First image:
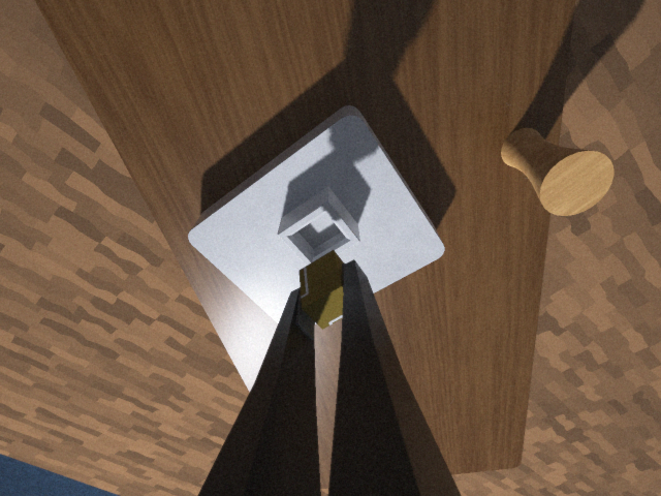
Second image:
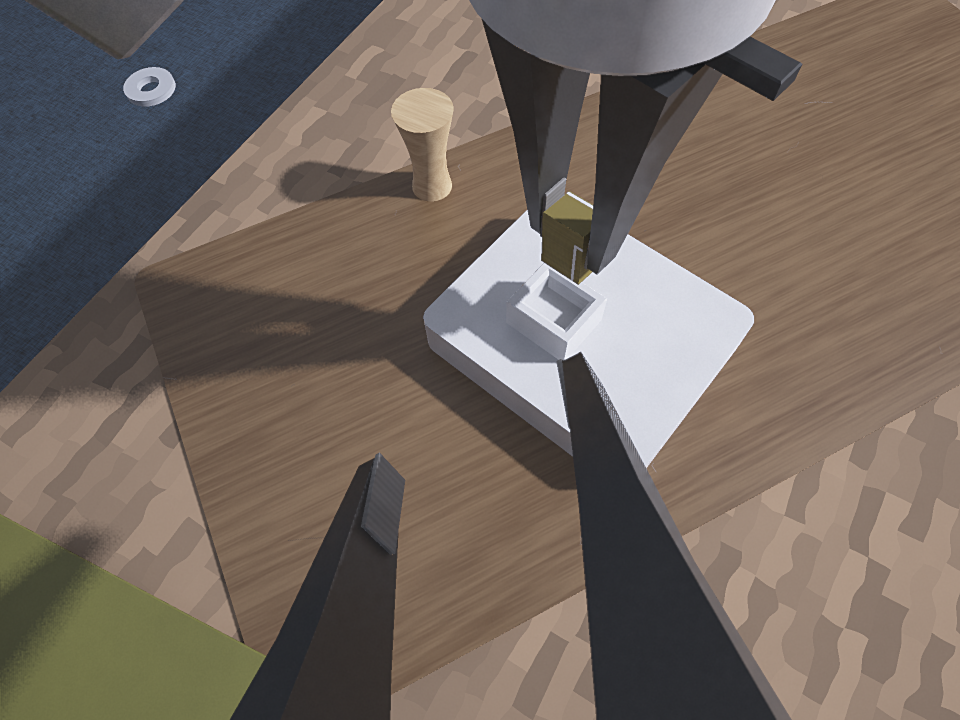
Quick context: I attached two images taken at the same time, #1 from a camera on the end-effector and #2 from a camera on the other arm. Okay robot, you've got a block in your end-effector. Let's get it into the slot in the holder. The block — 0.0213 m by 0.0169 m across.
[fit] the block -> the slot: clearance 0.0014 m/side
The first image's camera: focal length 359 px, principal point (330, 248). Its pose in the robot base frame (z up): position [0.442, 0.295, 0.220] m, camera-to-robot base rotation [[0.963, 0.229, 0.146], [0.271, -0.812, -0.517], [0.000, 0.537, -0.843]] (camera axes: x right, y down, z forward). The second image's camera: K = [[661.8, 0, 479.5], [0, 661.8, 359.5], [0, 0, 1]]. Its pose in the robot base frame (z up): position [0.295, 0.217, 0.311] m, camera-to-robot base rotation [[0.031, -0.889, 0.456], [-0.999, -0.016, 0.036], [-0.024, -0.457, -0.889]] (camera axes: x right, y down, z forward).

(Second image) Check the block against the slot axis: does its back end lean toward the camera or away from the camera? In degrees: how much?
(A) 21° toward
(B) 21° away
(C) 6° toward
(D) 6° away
D

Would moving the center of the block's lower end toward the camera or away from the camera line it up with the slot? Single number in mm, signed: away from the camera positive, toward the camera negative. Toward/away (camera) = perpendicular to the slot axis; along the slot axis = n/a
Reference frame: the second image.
-6

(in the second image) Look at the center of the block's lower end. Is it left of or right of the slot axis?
right

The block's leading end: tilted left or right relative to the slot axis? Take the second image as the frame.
right

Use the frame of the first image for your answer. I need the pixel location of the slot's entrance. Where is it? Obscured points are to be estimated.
(319, 238)

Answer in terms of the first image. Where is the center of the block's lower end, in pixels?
(324, 270)

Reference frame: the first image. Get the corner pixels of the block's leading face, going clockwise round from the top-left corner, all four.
(298, 270), (333, 249), (350, 270), (316, 290)

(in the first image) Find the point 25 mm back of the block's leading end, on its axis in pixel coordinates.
(330, 302)

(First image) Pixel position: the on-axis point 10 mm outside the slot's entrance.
(318, 247)

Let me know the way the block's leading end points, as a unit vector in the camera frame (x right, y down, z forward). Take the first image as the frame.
[-0.12, -0.54, 0.83]

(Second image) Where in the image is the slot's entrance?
(556, 299)

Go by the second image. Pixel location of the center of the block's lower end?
(571, 262)

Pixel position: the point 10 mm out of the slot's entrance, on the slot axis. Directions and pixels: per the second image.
(558, 287)

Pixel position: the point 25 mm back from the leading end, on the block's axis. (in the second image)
(575, 221)

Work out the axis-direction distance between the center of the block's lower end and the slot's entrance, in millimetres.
23 mm

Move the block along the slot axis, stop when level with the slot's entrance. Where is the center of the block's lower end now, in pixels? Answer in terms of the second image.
(566, 290)

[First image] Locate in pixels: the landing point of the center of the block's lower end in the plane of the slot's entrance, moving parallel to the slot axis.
(325, 247)
